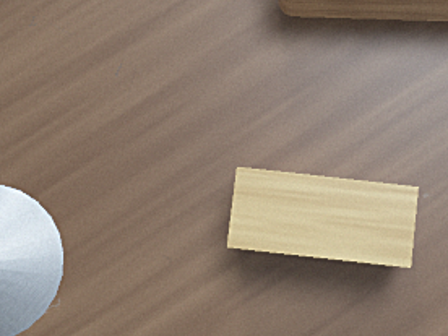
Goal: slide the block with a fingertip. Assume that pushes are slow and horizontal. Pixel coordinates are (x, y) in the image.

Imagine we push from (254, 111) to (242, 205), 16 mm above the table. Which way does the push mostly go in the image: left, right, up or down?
down

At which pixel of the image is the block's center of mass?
(322, 218)

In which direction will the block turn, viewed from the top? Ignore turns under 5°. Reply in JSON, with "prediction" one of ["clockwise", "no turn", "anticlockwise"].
{"prediction": "anticlockwise"}
